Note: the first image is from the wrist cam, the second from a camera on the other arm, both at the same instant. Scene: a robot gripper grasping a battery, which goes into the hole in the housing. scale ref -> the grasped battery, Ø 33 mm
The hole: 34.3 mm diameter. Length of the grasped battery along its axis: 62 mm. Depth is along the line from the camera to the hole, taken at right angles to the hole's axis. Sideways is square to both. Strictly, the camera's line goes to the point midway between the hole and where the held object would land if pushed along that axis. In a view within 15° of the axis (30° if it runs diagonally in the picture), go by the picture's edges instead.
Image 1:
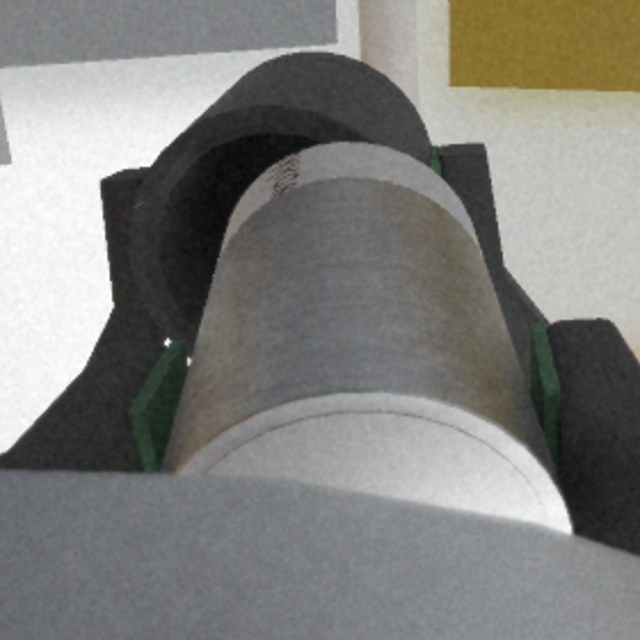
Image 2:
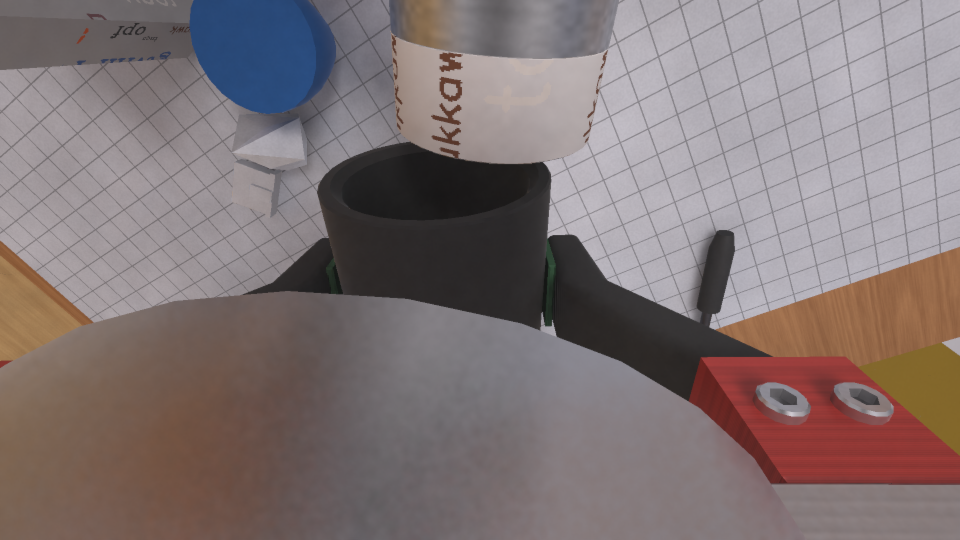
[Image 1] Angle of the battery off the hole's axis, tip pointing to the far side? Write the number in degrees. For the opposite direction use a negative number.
-1

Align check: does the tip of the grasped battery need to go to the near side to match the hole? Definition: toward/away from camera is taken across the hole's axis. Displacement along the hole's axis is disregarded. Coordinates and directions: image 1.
No

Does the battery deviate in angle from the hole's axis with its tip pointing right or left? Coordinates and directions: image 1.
Left

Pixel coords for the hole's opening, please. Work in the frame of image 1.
[282, 262]

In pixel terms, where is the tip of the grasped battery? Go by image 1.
[352, 268]

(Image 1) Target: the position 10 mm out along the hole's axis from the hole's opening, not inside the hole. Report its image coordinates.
[271, 288]

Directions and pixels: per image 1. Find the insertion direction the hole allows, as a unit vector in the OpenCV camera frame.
[-0.02, -0.47, 0.88]

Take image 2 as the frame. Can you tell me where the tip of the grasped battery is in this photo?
[493, 126]

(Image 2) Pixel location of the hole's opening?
[435, 172]

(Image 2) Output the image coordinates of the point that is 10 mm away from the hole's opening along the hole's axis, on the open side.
[430, 116]

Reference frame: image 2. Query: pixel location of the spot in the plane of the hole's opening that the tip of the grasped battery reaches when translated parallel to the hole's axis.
[493, 169]

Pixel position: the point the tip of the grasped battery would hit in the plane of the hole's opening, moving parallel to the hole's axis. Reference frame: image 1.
[357, 248]
